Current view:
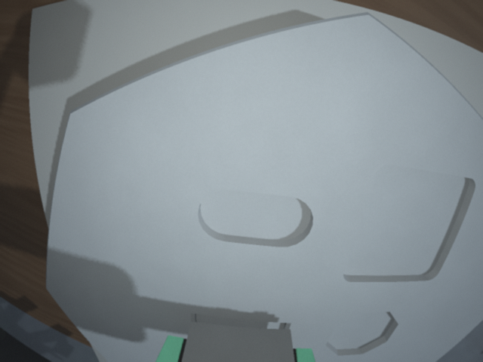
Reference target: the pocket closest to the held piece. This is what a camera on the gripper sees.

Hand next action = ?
Swing the held piece's back end 2° further from the camera, pivoting on its leading end. Shift the held piece 7.3 mm further from the camera. Then push it straight in.
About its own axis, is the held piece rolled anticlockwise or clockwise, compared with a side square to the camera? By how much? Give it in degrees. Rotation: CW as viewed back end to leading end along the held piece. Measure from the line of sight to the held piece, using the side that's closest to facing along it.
3° clockwise
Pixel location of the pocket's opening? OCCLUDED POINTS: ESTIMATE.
(239,333)
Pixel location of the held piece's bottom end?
(239,338)
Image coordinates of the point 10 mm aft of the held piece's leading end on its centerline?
(238,357)
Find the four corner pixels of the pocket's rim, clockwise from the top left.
(194,315), (286,325), (279,346), (195,337)
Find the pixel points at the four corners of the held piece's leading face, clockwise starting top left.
(191,321), (290,329), (283,351), (192,344)
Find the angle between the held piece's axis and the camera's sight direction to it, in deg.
52
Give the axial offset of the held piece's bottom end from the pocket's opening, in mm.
8.6
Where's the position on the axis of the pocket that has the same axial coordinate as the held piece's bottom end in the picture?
(237,348)
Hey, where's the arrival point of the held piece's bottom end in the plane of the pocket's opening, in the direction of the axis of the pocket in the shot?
(240,323)
